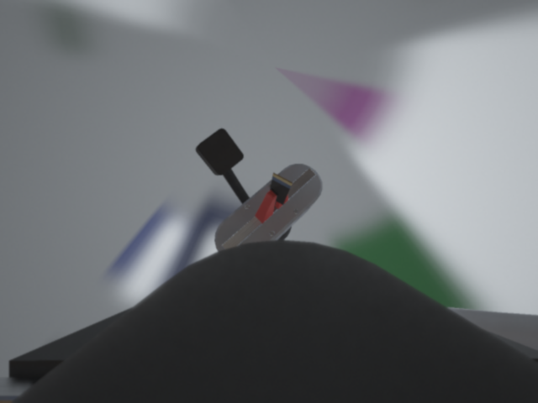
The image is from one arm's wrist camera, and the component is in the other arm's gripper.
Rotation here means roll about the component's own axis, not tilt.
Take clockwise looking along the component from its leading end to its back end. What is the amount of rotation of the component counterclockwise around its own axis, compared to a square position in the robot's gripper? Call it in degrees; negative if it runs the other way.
18

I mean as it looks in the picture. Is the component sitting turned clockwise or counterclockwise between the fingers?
Counterclockwise

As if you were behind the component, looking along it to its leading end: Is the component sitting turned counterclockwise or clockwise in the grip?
Clockwise

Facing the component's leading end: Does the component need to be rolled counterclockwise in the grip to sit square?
No
